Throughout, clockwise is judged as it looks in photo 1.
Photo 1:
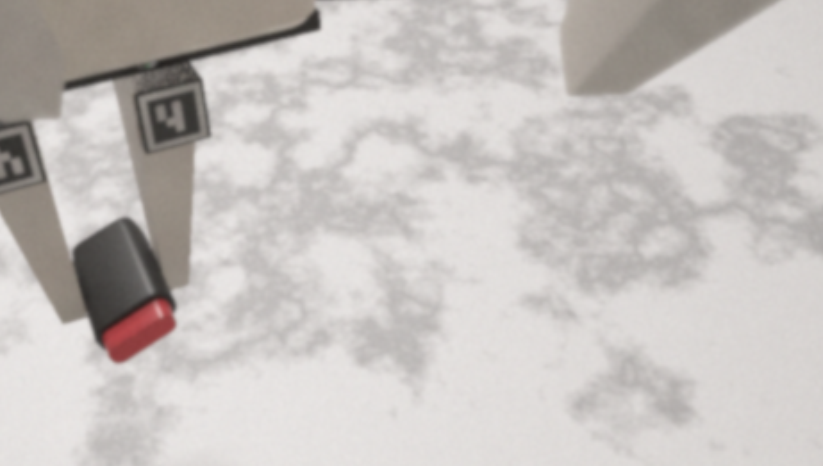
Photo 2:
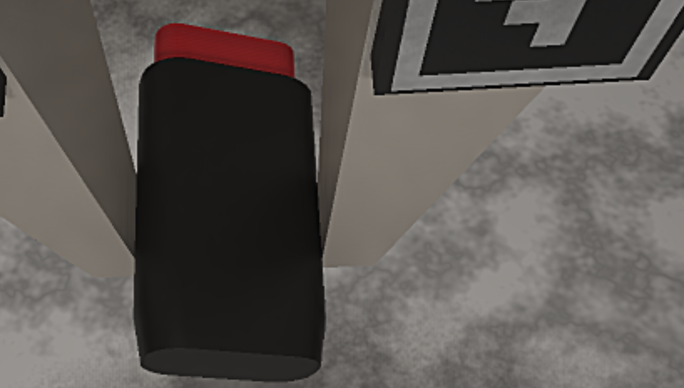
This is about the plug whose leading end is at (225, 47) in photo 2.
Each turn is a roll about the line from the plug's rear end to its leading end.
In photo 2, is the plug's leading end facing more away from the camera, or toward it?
away
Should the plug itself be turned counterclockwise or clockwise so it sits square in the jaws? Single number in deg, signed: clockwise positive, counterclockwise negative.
20.0
